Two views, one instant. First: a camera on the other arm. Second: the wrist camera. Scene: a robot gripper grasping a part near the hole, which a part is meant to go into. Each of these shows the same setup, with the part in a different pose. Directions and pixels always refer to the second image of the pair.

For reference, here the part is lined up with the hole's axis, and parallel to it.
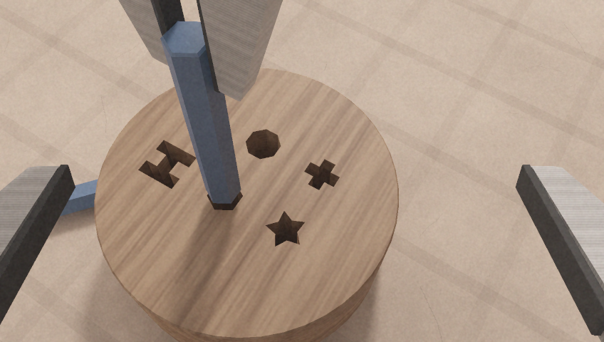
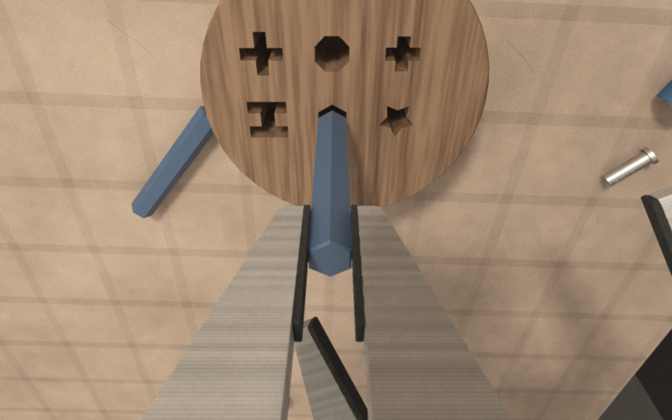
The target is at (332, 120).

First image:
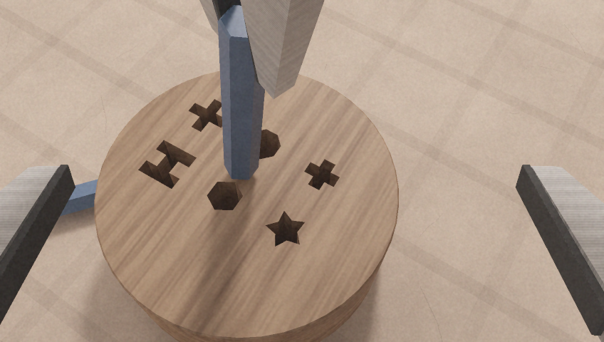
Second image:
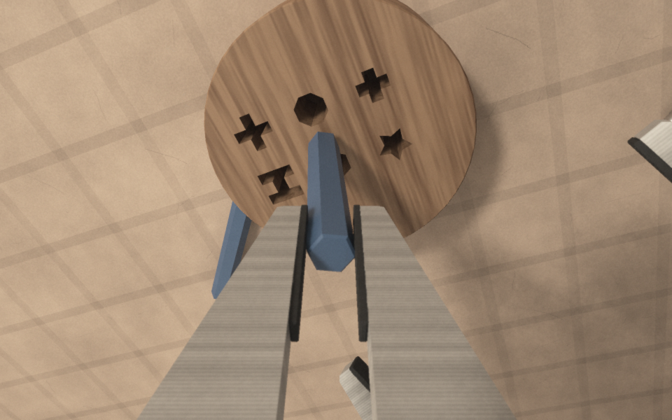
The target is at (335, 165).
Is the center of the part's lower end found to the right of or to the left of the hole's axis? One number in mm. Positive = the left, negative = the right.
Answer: 5.3
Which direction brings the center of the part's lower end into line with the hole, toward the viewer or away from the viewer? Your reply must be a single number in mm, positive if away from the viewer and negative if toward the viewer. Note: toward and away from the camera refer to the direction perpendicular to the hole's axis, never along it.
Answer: 8.7
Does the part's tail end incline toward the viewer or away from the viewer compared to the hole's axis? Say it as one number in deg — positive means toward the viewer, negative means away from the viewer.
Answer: 3.1
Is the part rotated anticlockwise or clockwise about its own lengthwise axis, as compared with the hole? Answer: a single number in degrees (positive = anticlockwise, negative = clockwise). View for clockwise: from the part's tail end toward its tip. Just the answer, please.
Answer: -0.3
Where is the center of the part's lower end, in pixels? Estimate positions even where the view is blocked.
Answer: (323, 144)

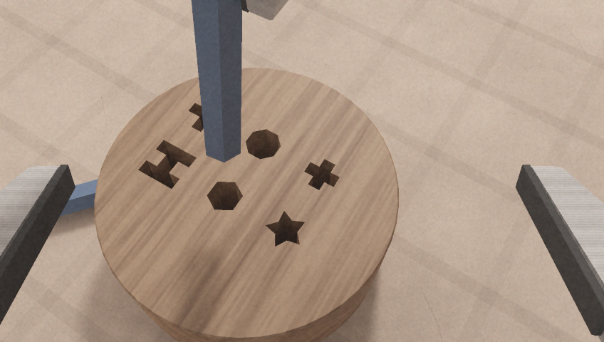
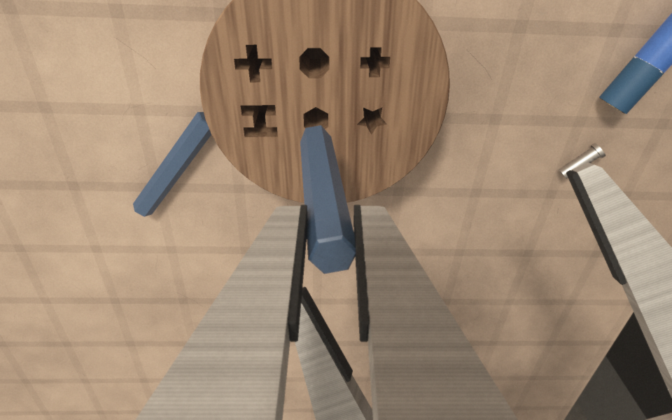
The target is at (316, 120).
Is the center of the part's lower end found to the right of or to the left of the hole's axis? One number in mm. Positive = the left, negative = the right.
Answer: 0.1
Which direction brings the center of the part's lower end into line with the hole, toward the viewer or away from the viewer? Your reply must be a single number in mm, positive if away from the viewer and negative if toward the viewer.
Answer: 3.6
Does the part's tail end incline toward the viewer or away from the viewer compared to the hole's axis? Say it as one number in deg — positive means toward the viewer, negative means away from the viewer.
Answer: 3.6
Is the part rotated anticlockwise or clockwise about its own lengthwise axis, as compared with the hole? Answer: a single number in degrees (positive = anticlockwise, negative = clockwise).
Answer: -21.9
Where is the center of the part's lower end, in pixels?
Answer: (315, 138)

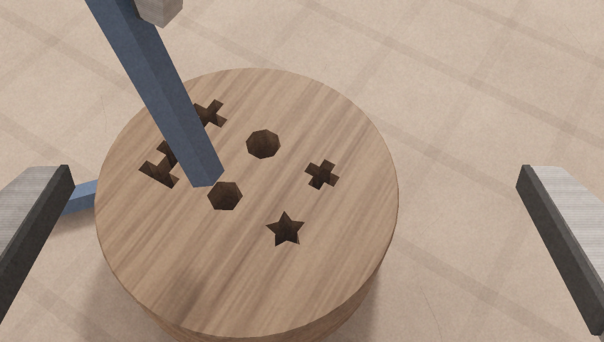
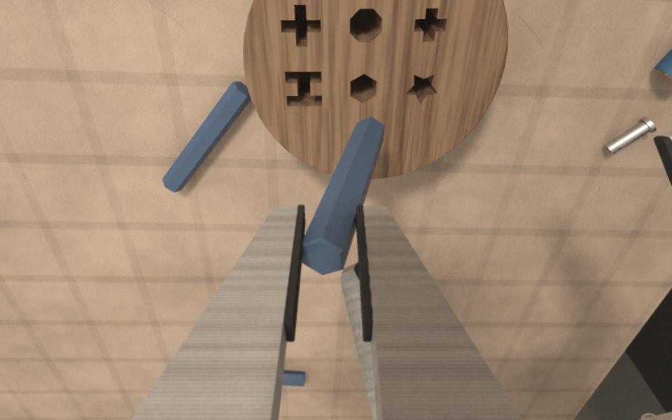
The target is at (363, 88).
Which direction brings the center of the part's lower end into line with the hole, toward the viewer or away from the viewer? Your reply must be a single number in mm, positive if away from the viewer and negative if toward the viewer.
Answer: -5.7
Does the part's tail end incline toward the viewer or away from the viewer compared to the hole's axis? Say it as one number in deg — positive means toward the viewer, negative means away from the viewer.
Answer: 5.3
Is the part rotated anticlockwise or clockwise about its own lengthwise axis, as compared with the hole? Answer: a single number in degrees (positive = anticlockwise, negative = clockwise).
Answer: 0.0
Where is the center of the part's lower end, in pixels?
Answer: (370, 130)

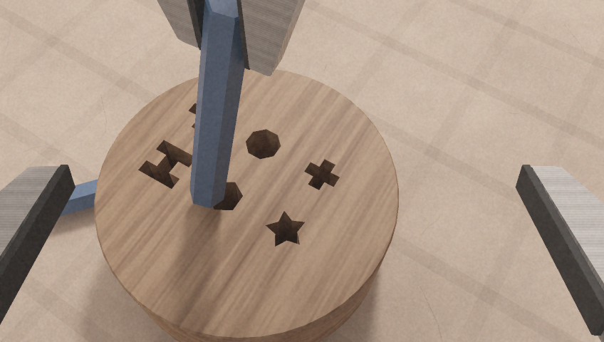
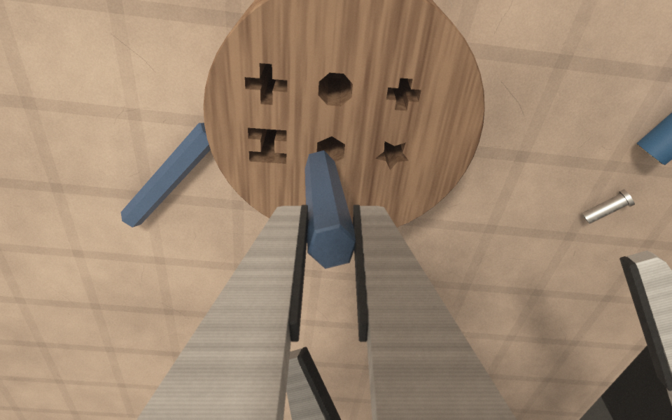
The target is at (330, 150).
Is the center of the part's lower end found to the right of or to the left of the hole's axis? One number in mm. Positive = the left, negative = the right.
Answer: 3.7
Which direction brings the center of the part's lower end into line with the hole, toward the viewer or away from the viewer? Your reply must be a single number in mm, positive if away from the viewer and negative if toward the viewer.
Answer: -3.9
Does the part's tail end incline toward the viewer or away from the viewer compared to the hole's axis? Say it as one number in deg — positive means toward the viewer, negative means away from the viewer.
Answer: 15.7
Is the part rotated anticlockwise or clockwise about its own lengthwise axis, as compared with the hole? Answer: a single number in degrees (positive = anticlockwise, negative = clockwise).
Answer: -13.0
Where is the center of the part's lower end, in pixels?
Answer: (319, 164)
